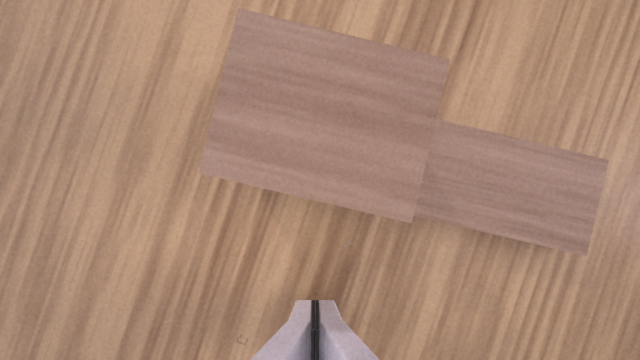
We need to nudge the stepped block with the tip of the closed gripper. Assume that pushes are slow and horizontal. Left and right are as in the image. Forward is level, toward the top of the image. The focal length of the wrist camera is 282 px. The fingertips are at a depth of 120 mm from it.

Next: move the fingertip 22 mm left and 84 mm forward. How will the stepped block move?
It slides, and turns clockwise by about 30° (seen from above).

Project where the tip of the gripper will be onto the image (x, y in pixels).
(263, 129)

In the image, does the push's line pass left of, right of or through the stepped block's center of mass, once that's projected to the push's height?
Left of it
